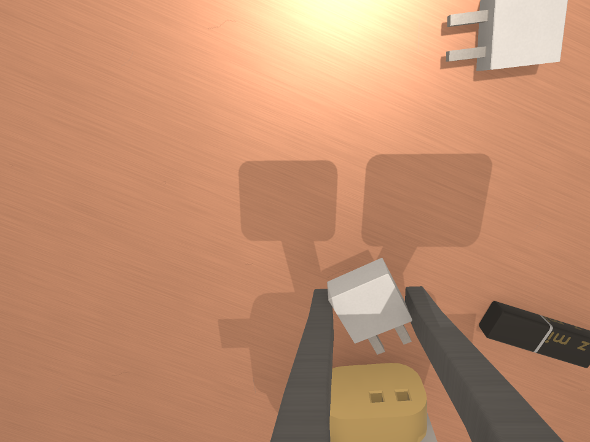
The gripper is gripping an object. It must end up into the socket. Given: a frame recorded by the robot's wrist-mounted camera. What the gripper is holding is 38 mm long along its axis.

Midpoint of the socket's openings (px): (389, 395)
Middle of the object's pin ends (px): (393, 345)
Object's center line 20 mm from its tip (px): (374, 310)
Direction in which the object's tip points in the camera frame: [0.48, 0.82, 0.32]
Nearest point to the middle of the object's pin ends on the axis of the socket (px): (386, 341)
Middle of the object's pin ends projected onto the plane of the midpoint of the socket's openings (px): (396, 400)
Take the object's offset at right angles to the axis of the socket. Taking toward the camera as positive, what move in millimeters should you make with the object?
-3 mm
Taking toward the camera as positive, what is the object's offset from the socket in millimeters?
3 mm
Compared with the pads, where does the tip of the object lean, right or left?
Right
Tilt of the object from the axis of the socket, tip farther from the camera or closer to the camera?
Farther
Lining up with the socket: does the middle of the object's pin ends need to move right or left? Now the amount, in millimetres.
3 mm left
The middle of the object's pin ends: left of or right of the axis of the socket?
Right
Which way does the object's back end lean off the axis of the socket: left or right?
Left
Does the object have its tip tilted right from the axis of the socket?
Yes
